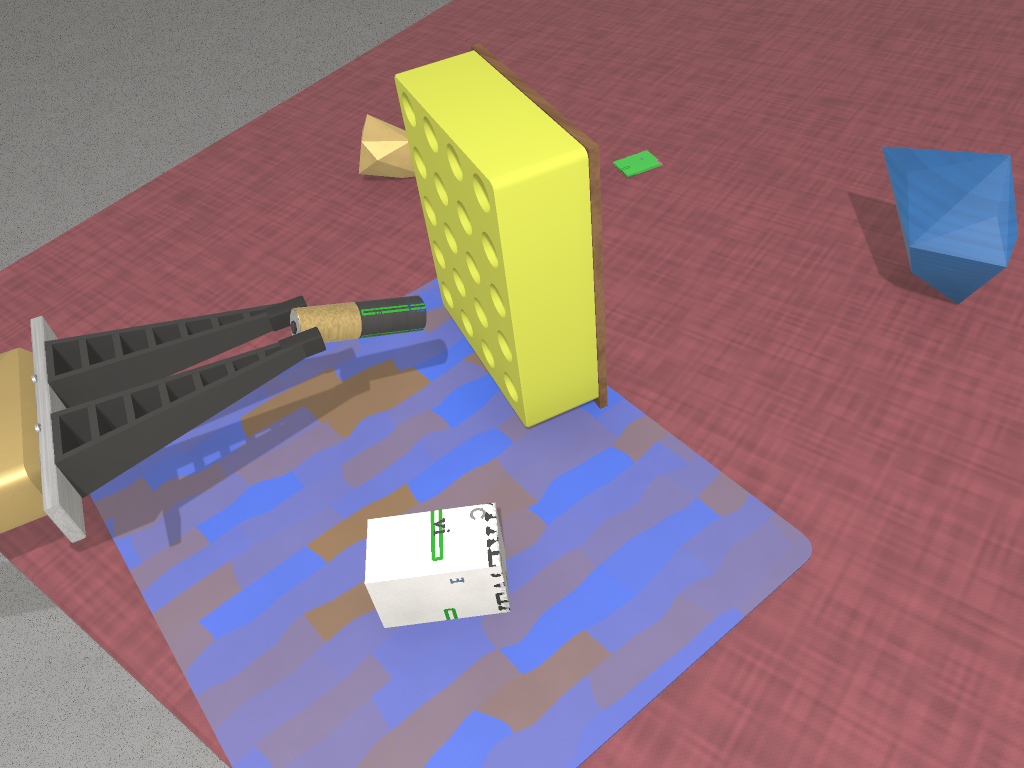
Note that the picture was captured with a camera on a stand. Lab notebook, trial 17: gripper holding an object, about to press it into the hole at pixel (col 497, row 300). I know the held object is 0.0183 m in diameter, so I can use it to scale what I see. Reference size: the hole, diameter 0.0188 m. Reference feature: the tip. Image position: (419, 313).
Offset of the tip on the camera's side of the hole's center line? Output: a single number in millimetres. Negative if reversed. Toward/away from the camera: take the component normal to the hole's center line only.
-10.4

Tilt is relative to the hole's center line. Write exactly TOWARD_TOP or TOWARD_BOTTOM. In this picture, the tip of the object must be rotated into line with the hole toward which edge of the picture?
TOWARD_TOP

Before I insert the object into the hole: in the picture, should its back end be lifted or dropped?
Dropped

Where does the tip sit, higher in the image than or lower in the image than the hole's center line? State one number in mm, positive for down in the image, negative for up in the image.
-8.5

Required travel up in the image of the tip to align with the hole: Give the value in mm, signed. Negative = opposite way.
-8.5

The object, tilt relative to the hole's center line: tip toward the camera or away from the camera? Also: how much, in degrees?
Away, 15 degrees

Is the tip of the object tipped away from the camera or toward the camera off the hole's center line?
Away

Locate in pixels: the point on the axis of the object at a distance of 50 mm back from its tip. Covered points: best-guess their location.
(325, 323)

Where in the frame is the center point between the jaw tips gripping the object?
(314, 321)

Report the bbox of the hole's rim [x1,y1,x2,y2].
[489, 283, 505, 317]

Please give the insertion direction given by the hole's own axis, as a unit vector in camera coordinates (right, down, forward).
[0.90, -0.37, 0.23]

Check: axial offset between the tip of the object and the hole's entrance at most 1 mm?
No

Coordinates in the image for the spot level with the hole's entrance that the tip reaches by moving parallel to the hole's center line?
(487, 287)
